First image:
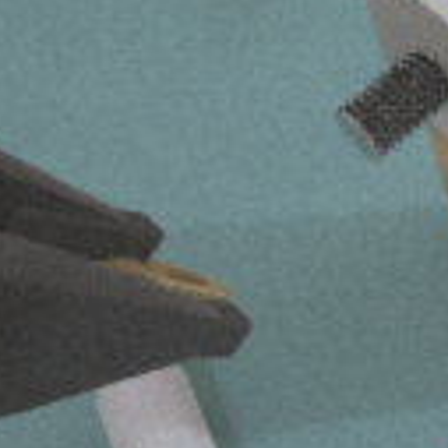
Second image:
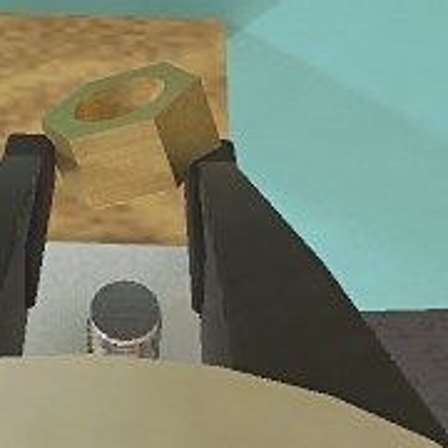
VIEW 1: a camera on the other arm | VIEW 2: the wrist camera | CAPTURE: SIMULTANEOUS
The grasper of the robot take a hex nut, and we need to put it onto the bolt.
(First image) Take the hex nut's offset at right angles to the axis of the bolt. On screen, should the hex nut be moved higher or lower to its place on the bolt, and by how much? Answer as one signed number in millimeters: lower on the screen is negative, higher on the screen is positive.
-1.9 mm
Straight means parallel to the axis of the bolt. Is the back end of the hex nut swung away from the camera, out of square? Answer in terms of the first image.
Yes
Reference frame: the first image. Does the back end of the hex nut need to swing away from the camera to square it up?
No
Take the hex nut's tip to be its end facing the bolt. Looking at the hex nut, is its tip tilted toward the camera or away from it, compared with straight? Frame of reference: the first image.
toward
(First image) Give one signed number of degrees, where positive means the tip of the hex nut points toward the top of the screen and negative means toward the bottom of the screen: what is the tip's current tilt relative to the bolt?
32
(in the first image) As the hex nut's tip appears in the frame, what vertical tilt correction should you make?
Tip tilted down
